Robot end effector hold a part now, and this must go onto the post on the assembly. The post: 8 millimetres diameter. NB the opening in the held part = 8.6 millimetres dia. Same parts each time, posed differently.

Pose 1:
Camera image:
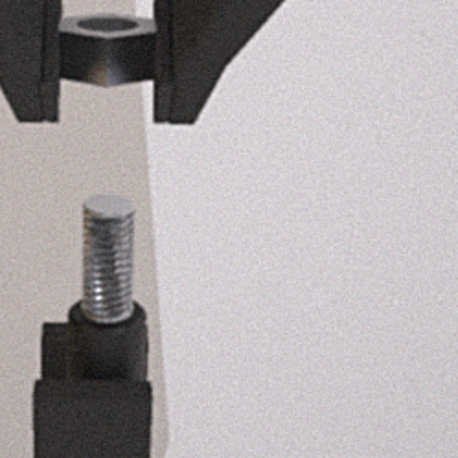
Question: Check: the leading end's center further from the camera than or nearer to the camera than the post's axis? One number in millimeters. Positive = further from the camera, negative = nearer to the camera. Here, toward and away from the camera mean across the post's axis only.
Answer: -3.1

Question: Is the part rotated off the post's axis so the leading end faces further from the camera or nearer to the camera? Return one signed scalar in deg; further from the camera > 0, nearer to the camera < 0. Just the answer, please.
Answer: 0

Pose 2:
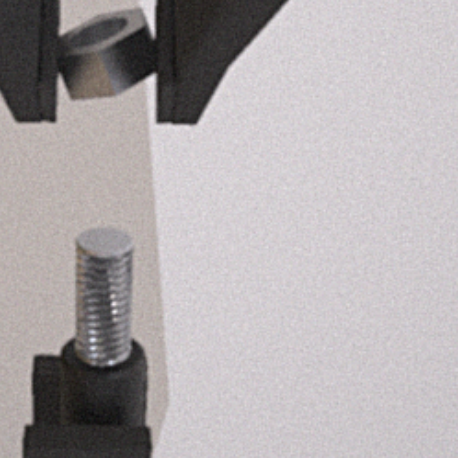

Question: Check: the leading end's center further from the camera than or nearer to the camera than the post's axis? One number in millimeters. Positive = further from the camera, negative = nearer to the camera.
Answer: 11.1

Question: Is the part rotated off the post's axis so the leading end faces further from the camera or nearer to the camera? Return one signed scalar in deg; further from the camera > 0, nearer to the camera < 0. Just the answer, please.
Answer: 4

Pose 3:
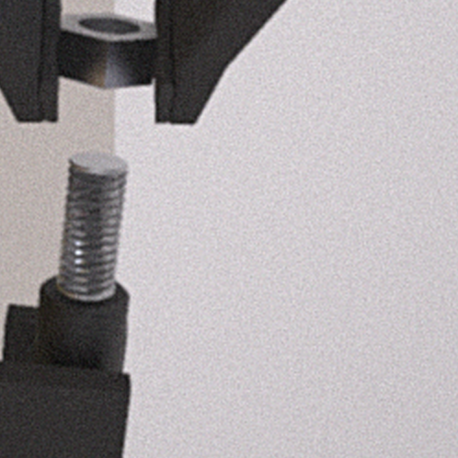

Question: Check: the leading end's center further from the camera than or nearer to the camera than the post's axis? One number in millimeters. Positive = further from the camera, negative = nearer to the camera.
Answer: 11.2

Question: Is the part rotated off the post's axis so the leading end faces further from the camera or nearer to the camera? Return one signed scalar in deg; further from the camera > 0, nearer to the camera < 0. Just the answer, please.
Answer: 5

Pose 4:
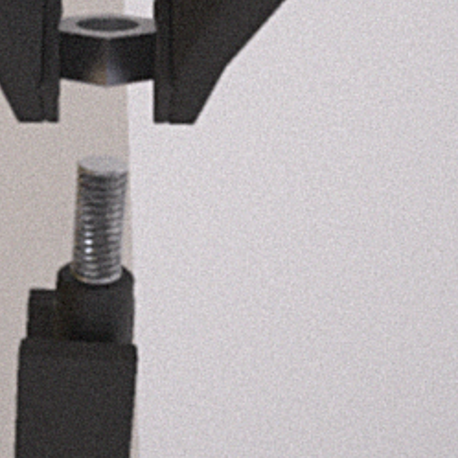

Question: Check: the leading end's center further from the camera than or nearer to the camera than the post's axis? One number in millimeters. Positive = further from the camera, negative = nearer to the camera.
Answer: -7.0

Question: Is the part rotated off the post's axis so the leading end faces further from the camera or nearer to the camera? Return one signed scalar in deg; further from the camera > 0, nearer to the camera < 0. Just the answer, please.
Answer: 2

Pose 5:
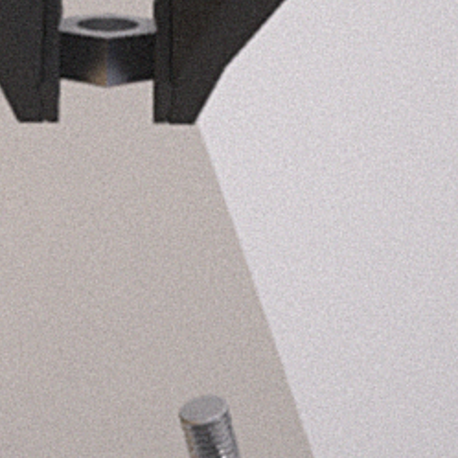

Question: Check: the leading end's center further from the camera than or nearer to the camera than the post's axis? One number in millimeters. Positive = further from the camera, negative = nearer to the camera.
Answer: -1.0

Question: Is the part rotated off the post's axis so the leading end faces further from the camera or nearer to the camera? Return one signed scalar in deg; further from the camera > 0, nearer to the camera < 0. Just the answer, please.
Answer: 6

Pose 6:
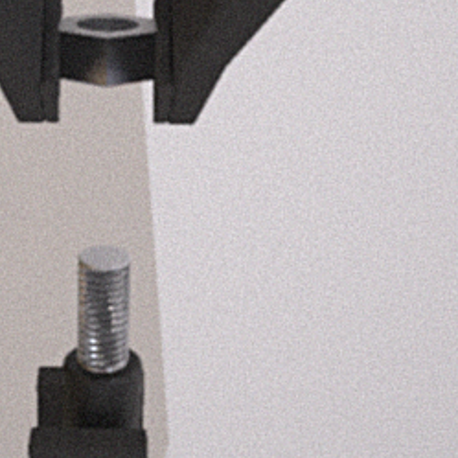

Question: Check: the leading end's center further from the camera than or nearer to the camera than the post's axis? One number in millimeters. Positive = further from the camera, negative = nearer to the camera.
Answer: 0.0

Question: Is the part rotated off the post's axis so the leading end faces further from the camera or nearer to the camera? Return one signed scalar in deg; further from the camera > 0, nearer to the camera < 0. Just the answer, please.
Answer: 0

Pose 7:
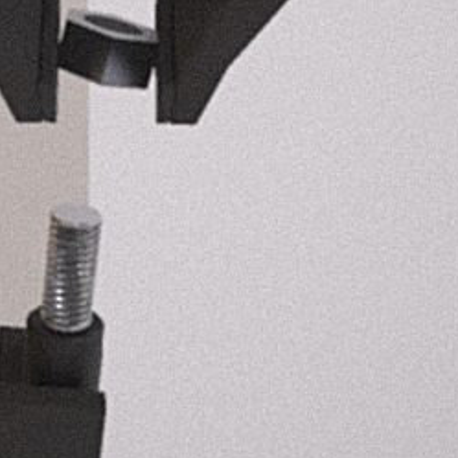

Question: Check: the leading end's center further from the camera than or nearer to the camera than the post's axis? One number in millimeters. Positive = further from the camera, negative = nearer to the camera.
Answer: -3.3

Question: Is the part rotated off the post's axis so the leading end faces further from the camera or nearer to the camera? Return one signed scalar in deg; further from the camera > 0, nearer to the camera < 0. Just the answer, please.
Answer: -1

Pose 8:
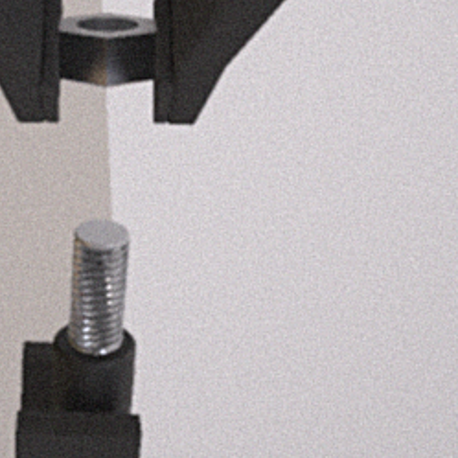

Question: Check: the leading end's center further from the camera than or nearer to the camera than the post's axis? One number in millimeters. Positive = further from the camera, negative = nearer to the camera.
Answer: 8.2

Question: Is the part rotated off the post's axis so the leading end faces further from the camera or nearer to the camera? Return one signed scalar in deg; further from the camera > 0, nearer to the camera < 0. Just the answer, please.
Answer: -4
